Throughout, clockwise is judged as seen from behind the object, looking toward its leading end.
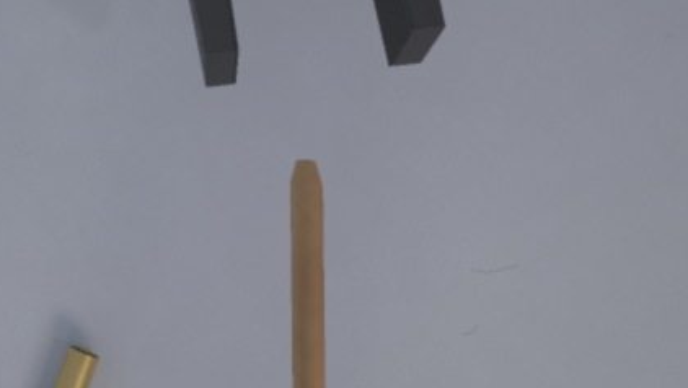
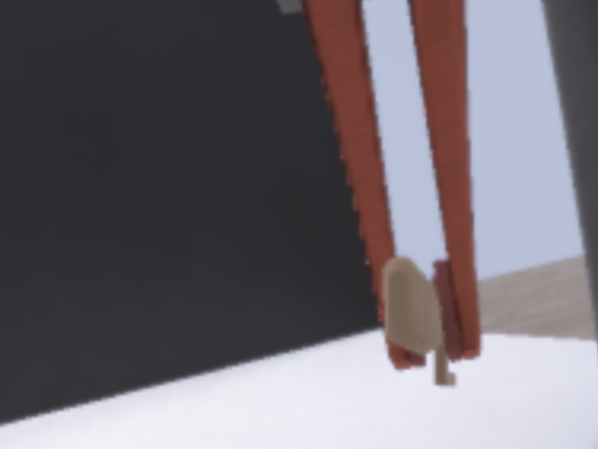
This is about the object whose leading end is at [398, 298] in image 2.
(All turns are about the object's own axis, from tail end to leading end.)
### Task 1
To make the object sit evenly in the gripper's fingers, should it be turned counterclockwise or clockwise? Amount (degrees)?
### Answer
8° clockwise
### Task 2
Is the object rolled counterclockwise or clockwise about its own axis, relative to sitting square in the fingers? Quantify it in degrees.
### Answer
8° counterclockwise
